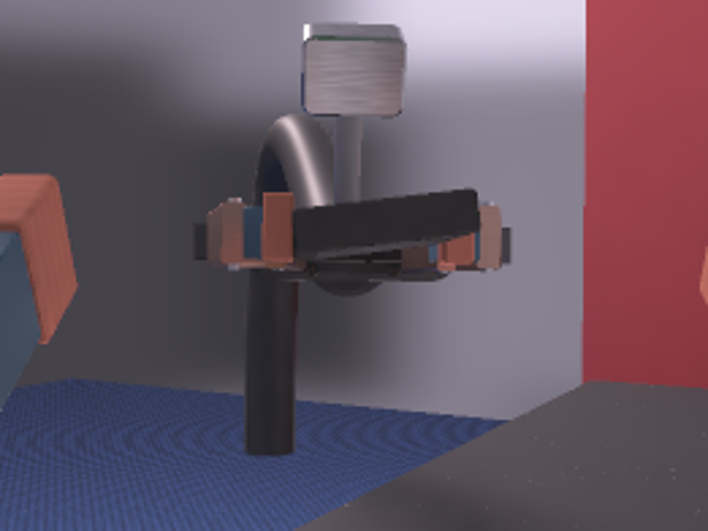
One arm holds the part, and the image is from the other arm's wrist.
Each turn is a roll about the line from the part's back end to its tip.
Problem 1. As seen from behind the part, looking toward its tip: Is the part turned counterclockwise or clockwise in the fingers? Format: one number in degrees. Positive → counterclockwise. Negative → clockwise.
-7.8
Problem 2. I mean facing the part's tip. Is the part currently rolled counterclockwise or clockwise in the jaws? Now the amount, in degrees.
7.8 degrees counterclockwise
